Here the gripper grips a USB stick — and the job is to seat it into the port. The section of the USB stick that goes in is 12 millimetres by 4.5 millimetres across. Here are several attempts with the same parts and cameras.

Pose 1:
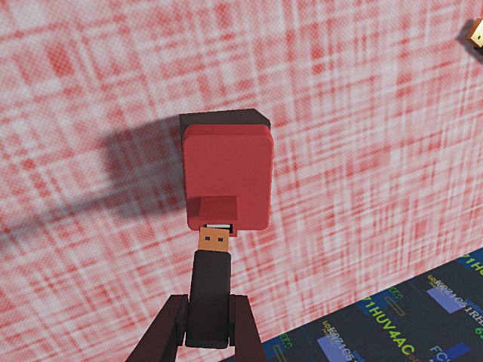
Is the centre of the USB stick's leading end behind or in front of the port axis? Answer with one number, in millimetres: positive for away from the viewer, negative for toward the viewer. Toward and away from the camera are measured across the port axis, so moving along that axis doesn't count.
-0.3
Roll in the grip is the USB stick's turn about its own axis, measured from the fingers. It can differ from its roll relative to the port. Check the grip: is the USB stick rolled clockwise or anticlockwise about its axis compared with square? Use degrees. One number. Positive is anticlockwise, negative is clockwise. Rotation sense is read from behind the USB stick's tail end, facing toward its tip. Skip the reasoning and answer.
-8
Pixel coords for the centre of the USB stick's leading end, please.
(214, 231)
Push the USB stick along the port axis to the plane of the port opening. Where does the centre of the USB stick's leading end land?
(214, 228)
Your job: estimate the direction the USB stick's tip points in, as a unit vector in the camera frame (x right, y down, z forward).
[0.00, -0.70, 0.71]

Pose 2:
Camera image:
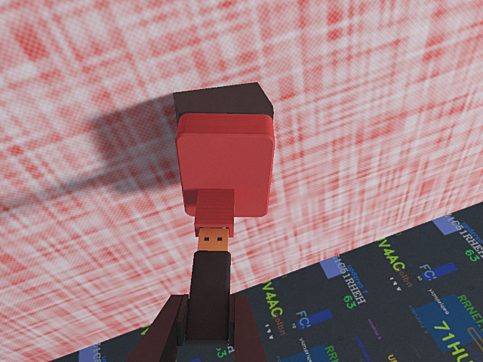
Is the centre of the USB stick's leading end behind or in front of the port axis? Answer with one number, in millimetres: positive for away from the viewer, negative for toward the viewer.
0.0
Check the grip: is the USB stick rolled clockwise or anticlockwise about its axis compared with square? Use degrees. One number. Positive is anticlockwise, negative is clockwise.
0
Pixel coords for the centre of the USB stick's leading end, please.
(214, 231)
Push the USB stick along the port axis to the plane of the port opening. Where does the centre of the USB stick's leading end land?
(214, 230)
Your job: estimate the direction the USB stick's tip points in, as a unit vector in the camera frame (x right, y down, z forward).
[0.00, -0.70, 0.71]

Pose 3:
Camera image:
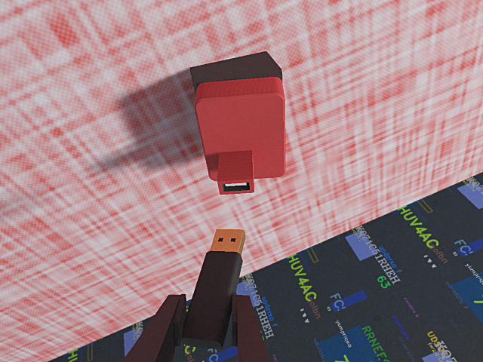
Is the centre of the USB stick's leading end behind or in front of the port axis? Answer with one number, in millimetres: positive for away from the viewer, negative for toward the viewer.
3.2
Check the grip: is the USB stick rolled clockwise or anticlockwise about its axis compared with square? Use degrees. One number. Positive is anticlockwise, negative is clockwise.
14
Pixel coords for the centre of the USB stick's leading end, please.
(231, 232)
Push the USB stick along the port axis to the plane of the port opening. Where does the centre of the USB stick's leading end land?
(232, 192)
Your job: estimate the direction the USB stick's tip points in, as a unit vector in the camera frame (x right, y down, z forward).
[0.19, -0.69, 0.70]

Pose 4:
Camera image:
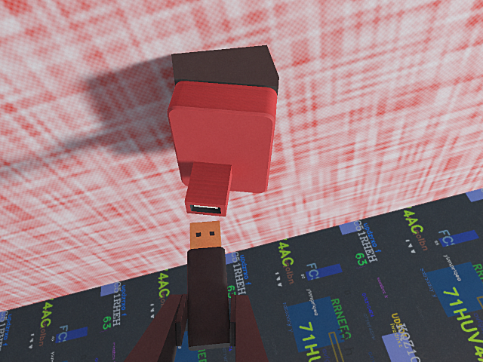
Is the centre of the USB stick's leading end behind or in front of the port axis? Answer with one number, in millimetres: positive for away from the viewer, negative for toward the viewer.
4.2
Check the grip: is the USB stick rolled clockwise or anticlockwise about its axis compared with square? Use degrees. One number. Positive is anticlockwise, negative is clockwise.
0
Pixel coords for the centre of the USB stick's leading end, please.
(205, 224)
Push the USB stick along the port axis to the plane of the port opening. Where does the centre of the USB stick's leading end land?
(206, 214)
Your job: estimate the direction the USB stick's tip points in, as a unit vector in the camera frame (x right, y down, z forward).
[-0.10, -0.81, 0.57]

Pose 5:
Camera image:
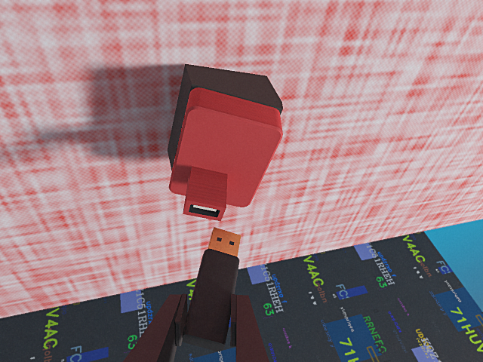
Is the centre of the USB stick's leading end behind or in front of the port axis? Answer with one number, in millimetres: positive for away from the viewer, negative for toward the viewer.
8.3
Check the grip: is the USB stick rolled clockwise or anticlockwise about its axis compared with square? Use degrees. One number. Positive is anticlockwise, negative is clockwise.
-16
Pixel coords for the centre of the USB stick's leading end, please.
(226, 233)
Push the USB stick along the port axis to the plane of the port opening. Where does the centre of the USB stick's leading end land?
(226, 225)
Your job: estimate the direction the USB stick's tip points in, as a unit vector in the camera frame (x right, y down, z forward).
[0.13, -0.67, 0.74]

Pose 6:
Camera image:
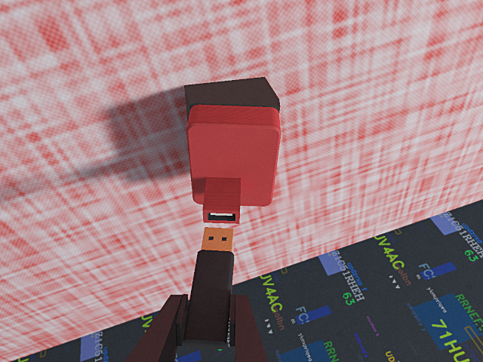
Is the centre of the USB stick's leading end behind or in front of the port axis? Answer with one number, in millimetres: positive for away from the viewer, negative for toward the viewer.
-2.3
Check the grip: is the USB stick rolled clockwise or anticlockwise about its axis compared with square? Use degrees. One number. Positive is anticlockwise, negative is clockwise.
0
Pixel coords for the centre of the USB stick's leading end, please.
(219, 230)
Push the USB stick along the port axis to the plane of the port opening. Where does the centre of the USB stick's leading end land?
(220, 213)
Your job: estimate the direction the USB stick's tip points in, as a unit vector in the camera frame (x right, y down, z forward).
[0.05, -0.71, 0.70]

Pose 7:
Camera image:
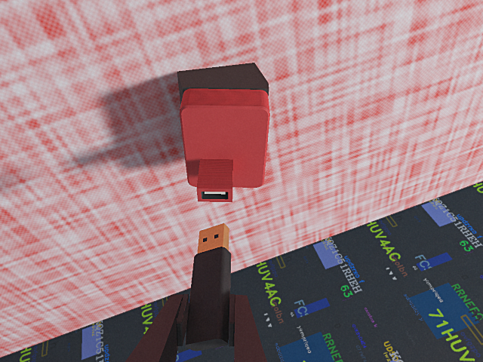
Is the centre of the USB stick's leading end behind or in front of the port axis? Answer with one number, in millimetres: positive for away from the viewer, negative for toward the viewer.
-1.6
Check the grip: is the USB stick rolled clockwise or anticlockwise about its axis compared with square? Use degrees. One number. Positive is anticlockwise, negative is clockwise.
29
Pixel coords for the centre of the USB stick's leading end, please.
(214, 229)
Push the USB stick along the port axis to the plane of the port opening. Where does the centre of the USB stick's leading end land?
(216, 193)
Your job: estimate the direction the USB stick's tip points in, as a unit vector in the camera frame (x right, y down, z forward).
[0.00, -0.73, 0.68]

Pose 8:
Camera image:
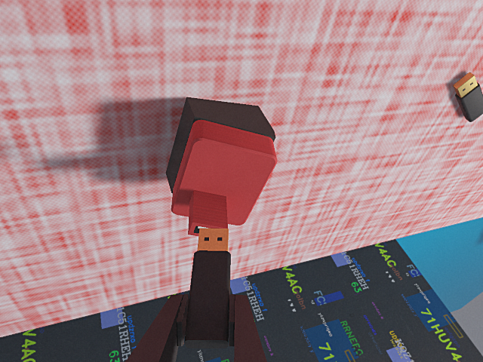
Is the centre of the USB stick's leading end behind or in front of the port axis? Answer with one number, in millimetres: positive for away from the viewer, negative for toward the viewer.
-9.8
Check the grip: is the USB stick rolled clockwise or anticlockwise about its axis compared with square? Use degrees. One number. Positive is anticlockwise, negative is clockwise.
0
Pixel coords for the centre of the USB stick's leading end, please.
(214, 231)
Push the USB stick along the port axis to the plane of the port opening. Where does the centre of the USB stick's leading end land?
(214, 216)
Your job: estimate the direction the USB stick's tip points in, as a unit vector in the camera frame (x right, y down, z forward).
[0.00, -0.70, 0.71]
